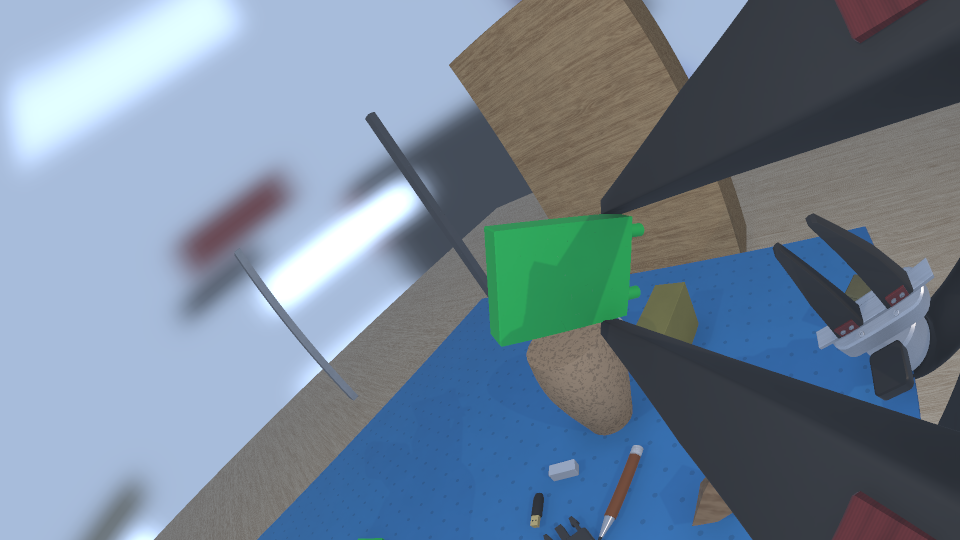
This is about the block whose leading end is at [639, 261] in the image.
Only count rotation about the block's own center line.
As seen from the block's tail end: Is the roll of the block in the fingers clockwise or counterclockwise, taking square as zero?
clockwise

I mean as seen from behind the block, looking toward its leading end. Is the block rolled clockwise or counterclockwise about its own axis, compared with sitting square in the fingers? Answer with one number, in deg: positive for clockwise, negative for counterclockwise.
15
